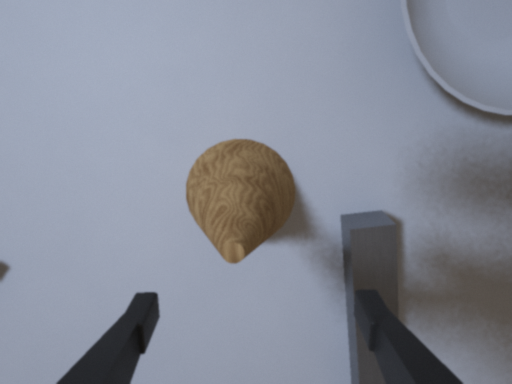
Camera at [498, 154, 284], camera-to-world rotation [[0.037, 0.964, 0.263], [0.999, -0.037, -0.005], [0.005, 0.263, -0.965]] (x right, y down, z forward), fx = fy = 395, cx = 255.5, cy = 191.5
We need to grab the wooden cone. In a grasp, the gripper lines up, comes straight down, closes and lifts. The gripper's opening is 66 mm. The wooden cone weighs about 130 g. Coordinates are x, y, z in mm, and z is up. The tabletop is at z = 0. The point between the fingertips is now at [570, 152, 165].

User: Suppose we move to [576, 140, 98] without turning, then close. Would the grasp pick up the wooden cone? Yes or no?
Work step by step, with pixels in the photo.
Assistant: Open fingertips: [167, 245] and [297, 243]
Their height above the table: 98 mm
Way in: clear.
The fingers overlap it by 10 mm from their tips.
Width at the pads: 16 mm
Once gripped, the pads press on it about 20° from head-on.
Weight: about 130 g
Center of mass: [239, 205], 1 mm horizontally from the middle of where it's gripped
The pads can hold that.
Answer: Yes
